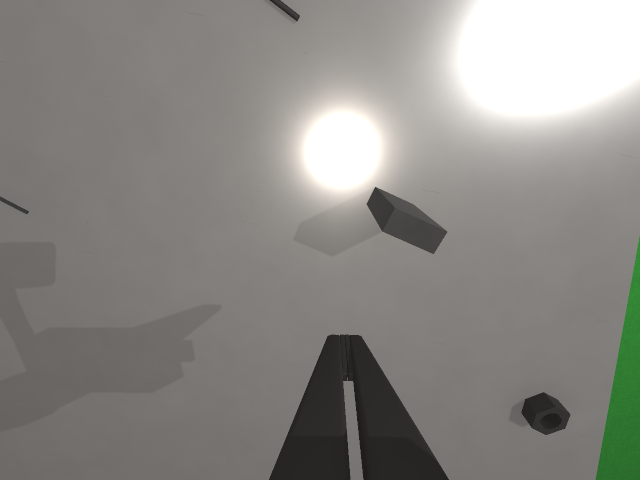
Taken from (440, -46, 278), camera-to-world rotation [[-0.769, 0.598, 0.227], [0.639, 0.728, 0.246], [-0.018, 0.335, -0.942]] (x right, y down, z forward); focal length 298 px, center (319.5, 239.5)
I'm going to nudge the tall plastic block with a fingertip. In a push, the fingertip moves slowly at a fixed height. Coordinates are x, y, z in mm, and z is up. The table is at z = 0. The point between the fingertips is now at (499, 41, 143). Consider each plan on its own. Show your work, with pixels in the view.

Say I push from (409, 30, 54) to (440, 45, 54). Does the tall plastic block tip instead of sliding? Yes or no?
Center of mass: (400, 215)
Path: (421, 189) to (399, 229)
The push is 54 mm up, and the edge of the base is 9 mm past the center of mass.
Tipping takes table friction over about 0.2, and most tables have more.
Answer: Yes

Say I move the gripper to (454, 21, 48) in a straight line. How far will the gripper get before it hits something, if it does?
Path of the gripper's tip: (344, 337) to (365, 215)
Height above the table: 143 mm to 48 mm
After 90 mm, a finger hits the tall plastic block at (386, 233).
Answer: About 90 mm
